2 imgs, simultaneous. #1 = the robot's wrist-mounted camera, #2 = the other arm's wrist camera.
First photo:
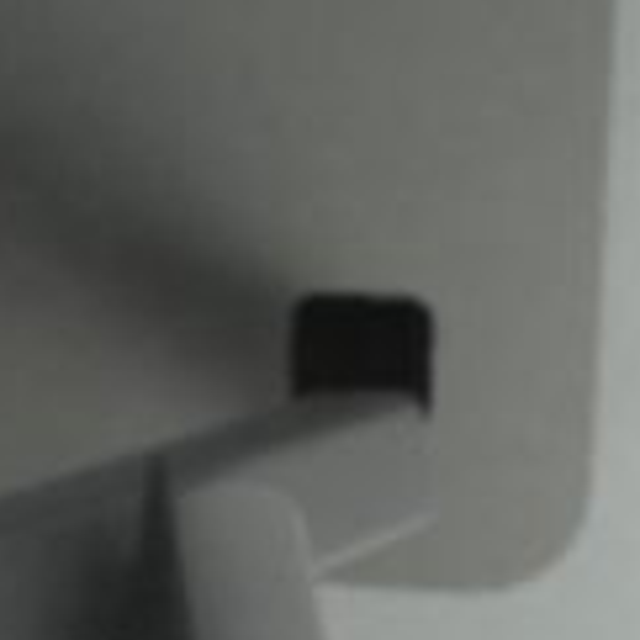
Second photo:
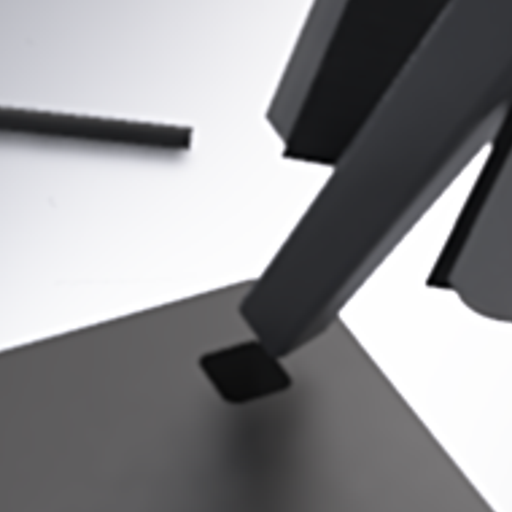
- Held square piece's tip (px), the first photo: (365, 460)
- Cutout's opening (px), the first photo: (361, 361)
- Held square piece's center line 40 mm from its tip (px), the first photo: (32, 584)
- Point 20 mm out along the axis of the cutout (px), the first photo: (370, 451)
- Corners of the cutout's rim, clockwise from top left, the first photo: (291, 288), (437, 295), (431, 433), (286, 425)
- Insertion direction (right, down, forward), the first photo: [0.19, -0.15, 0.97]
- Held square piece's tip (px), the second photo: (283, 315)
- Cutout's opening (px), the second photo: (245, 371)
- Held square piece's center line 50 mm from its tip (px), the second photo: (413, 149)
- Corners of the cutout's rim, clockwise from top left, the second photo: (192, 357), (261, 336), (298, 386), (228, 408)
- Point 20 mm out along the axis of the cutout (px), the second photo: (261, 251)
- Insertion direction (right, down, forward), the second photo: [0.01, 0.67, 0.75]
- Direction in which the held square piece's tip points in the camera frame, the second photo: [-0.09, 0.23, 0.97]
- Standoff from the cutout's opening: 8 mm
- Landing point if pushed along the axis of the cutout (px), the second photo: (276, 361)
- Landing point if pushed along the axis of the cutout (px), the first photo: (361, 424)
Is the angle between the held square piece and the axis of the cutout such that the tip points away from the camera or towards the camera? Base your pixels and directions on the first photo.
Away
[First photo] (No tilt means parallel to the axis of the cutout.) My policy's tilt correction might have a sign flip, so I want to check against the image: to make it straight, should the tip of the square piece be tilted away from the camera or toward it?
The tip should be tilted toward the camera.
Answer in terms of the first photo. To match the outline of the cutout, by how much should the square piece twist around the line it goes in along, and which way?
Clockwise, 13°.
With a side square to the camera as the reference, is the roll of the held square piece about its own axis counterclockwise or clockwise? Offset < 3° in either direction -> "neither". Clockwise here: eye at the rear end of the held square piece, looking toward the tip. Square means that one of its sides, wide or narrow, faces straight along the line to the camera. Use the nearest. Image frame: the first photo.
Clockwise
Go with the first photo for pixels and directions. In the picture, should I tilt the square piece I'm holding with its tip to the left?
Yes
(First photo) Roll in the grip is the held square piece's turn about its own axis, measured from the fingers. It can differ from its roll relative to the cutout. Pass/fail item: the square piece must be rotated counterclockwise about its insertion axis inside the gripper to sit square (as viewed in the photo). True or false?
False
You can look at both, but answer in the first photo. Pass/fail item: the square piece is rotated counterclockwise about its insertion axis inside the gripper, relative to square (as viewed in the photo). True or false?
True
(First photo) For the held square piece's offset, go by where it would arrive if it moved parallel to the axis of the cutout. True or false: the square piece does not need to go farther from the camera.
True
